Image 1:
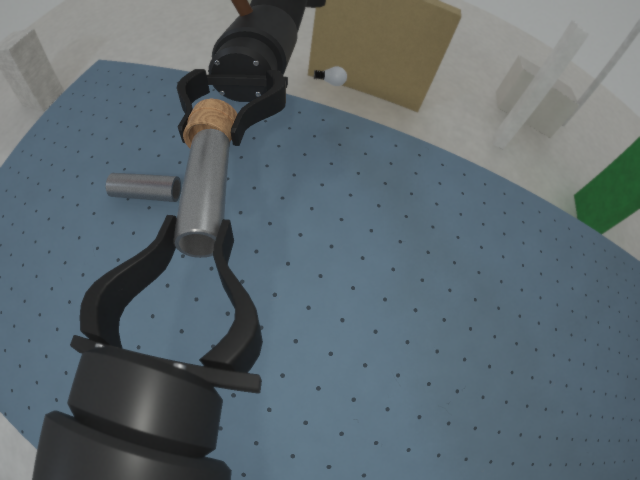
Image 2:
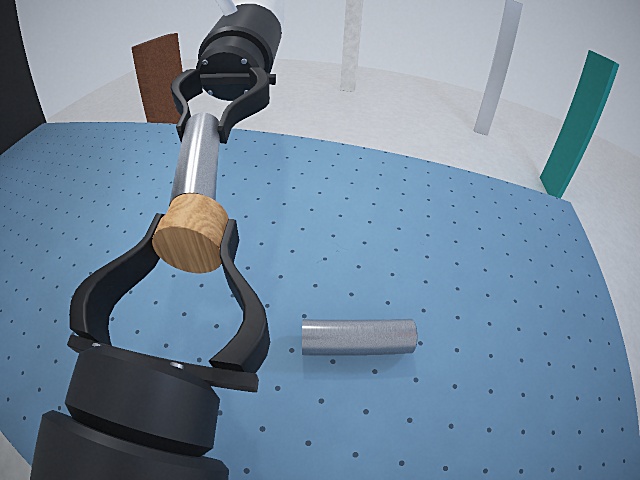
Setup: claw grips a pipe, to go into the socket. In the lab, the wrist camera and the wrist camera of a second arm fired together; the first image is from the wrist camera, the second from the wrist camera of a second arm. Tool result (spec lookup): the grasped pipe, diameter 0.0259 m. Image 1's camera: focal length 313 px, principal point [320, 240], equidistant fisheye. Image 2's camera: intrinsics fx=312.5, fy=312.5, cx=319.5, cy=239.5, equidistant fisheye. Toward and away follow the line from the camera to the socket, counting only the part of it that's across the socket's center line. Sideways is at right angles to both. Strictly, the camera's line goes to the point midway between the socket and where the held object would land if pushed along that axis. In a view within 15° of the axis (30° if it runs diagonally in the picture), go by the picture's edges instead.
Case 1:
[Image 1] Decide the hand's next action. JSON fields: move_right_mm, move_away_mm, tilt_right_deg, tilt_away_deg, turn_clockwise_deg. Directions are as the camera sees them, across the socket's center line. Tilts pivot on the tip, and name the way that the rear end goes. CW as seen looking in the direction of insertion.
{"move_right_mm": -4.4, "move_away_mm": 3.0, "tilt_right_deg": -8, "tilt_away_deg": 9, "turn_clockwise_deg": 0}
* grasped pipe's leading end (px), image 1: [210, 144]
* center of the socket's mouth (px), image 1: [205, 140]
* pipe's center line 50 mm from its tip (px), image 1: [202, 200]
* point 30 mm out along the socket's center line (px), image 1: [192, 173]
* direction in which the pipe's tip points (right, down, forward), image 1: [-0.14, -0.83, 0.54]
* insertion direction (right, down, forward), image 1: [0.06, -0.87, 0.50]
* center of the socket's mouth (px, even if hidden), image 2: [198, 216]
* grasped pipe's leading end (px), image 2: [191, 209]
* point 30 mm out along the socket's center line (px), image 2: [212, 180]
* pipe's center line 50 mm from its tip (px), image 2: [199, 152]
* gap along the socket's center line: 4 mm
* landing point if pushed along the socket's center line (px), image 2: [189, 215]
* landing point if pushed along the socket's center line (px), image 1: [212, 139]
